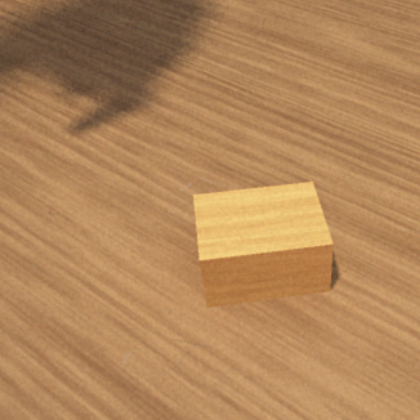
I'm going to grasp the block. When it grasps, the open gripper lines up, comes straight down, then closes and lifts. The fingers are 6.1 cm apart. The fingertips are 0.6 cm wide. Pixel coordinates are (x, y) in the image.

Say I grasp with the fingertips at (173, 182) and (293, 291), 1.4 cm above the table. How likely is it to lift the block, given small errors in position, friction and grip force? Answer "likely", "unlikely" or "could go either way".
likely
